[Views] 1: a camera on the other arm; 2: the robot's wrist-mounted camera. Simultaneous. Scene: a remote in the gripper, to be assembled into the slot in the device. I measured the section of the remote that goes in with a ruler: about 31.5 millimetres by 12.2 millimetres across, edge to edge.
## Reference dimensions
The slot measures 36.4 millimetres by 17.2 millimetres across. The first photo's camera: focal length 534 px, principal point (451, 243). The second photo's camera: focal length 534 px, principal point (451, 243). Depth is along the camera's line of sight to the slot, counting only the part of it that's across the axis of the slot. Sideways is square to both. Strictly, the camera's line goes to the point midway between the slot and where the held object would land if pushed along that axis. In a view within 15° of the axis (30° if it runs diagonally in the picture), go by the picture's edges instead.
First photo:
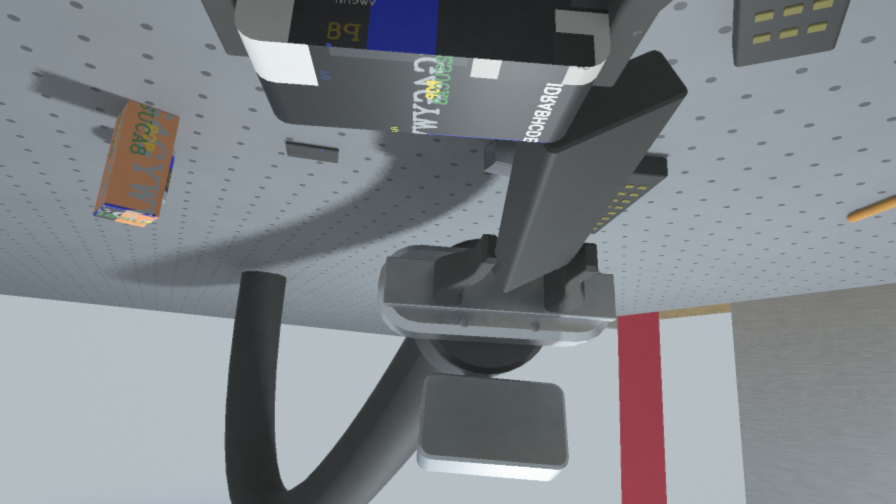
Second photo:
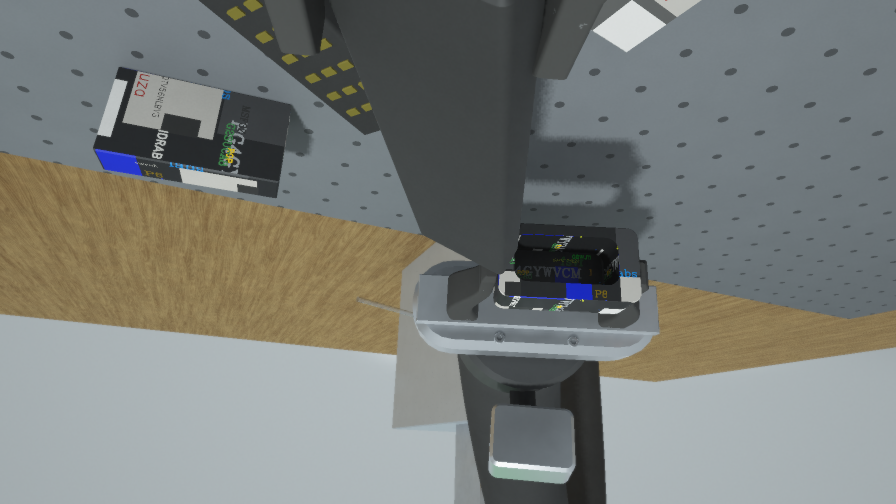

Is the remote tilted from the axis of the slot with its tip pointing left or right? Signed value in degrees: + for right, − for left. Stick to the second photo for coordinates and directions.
5
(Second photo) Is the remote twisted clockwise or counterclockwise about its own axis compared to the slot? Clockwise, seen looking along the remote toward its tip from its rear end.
Clockwise
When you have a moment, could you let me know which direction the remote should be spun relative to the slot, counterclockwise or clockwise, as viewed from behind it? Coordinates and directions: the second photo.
Counterclockwise
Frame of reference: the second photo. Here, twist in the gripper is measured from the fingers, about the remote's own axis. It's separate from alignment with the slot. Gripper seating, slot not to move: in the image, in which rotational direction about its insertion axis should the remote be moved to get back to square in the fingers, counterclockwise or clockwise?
Counterclockwise
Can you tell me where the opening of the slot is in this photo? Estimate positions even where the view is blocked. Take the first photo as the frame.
(430, 61)
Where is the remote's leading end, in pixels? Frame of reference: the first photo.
(606, 98)
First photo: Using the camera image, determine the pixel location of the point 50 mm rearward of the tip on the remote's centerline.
(561, 198)
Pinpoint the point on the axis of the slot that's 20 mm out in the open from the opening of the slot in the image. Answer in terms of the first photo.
(426, 122)
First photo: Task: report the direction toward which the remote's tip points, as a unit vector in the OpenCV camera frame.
[-0.02, -0.31, -0.95]
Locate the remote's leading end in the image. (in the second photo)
(468, 239)
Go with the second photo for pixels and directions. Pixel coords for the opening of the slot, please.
(566, 259)
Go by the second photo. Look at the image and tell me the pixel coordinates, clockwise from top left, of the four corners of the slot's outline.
(514, 233), (617, 238), (620, 285), (514, 280)
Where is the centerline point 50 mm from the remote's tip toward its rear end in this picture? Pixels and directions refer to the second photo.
(458, 171)
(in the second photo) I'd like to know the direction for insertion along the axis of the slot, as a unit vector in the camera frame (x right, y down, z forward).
[-0.01, 0.31, 0.95]
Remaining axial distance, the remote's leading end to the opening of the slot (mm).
9.7 mm
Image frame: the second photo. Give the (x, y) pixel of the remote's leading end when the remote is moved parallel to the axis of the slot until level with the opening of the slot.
(467, 248)
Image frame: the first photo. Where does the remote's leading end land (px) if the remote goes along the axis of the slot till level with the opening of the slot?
(626, 67)
